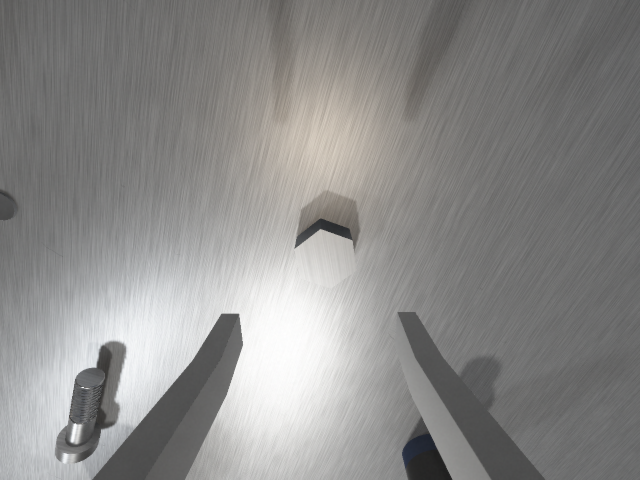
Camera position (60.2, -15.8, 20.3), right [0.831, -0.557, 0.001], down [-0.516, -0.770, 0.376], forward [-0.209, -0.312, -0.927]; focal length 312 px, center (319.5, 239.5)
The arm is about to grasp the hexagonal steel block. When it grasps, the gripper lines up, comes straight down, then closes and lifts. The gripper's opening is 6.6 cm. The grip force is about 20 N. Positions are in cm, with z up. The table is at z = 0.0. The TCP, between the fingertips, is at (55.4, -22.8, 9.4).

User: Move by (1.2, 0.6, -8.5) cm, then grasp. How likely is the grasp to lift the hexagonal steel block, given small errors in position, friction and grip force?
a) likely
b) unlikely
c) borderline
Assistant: c

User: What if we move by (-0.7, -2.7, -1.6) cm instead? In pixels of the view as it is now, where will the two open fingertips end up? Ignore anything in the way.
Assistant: (272, 353) and (402, 351)

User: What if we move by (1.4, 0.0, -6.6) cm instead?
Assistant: (283, 250) and (391, 249)

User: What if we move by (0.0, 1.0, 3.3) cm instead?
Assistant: (197, 376) and (404, 374)

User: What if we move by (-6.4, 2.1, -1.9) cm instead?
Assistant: (126, 335) and (256, 334)

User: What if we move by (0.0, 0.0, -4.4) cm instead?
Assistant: (259, 279) and (378, 278)

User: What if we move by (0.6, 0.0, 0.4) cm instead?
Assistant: (250, 328) and (411, 327)

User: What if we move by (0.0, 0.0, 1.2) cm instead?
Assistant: (233, 350) and (403, 348)

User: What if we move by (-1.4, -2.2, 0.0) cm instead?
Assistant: (249, 376) and (392, 375)
